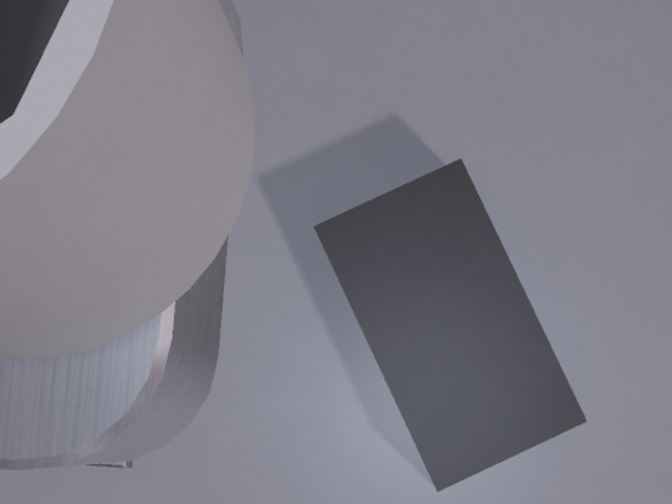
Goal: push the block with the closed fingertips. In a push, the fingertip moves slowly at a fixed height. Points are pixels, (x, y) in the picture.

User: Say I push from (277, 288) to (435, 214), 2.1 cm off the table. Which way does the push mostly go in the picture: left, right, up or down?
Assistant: right

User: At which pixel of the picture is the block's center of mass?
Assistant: (448, 327)

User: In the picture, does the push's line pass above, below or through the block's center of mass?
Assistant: Above it

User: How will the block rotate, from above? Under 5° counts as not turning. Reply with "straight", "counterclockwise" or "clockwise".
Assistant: clockwise
